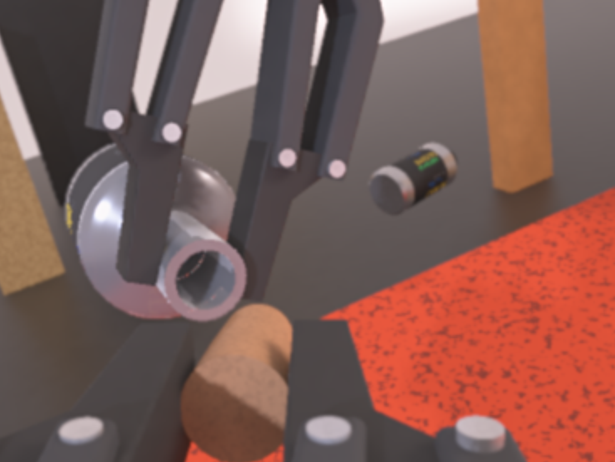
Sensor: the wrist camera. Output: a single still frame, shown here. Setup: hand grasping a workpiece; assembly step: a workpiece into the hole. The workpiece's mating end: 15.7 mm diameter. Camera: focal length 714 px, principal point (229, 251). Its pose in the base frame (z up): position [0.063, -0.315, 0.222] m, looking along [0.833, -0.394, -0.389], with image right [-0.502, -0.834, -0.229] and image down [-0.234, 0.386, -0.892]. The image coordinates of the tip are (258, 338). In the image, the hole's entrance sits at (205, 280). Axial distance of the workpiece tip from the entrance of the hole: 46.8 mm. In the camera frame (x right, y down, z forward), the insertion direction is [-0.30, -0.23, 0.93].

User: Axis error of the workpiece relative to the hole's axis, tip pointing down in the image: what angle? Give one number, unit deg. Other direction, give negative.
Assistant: +6
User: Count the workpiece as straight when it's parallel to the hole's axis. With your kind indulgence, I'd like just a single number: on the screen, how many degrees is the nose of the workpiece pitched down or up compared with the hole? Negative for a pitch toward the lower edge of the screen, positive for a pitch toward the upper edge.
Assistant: -6°
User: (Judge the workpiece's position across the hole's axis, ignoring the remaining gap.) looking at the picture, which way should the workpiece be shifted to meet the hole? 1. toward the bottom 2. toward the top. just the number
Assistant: 1
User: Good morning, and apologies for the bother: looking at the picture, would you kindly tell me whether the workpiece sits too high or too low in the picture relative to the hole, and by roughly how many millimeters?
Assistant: Too high, by 1.1 mm
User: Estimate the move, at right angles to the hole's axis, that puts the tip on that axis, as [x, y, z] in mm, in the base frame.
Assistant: [-0.5, -1.5, -1.6]
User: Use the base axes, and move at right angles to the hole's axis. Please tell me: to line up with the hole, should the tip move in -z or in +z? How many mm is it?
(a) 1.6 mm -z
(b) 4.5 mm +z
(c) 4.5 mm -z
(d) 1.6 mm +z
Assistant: a
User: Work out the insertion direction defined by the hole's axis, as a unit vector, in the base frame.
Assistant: [0.97, -0.21, -0.09]
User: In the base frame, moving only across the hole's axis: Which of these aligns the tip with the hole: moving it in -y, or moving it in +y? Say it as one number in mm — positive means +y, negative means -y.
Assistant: -1.5
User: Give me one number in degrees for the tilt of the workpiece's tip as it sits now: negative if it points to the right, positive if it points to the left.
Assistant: -24°
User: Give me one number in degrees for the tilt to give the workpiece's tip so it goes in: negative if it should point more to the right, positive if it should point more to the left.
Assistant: +24°
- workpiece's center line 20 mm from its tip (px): (249, 368)
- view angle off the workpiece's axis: 16 degrees
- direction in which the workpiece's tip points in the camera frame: [0.12, -0.14, 0.98]
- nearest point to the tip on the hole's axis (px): (267, 342)
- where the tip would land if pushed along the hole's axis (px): (198, 276)
